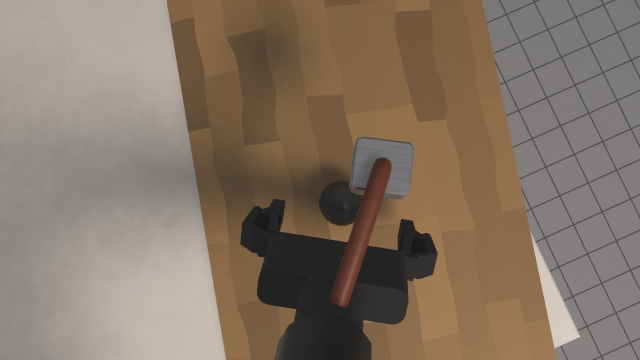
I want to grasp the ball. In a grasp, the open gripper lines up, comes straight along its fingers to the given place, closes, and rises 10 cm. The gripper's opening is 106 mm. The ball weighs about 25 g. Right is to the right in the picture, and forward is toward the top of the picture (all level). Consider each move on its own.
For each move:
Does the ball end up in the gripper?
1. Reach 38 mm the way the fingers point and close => Yes
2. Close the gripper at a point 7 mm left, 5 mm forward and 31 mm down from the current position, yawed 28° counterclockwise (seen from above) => Yes
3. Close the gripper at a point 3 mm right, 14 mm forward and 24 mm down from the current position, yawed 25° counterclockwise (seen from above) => Yes
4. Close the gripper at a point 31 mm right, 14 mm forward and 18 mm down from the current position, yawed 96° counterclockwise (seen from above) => No
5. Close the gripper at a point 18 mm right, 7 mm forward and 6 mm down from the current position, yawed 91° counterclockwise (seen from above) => No
